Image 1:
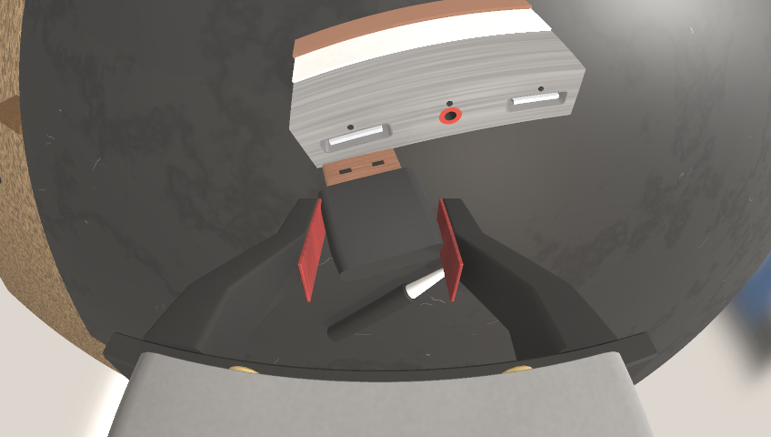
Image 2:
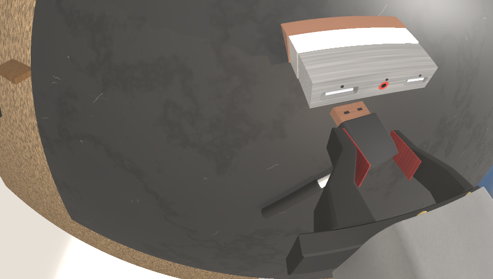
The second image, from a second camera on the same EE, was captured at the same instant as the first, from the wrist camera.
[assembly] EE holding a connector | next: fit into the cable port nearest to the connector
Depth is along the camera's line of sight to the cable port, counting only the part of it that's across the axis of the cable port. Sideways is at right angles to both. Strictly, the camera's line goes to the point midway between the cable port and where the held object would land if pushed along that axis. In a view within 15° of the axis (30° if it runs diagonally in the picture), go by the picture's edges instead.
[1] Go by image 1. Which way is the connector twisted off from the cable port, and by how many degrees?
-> Clockwise, 13°
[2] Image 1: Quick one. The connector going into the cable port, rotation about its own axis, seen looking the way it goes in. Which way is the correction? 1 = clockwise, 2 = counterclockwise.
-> 2
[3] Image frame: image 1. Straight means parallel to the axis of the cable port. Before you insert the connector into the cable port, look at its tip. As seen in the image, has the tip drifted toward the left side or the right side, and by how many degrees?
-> The left side, 9 degrees
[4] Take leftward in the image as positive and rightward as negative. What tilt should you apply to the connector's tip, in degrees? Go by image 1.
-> -9°
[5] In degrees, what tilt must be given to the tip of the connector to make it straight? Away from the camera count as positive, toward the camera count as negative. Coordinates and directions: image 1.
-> -2°
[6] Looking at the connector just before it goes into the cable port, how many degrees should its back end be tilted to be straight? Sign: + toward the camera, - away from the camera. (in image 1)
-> -2°
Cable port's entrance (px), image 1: [355, 138]
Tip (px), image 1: [358, 161]
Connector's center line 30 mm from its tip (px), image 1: [386, 246]
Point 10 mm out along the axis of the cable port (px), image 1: [358, 161]
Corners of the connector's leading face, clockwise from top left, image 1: [321, 164], [393, 147], [392, 158], [324, 175]
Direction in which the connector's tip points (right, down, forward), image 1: [-0.28, -0.85, 0.45]
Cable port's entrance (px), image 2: [340, 93]
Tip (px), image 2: [346, 106]
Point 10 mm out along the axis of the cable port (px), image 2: [346, 107]
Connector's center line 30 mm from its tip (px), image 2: [374, 154]
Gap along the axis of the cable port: 10 mm
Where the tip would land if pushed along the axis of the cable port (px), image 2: [340, 92]
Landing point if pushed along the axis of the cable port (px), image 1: [355, 138]
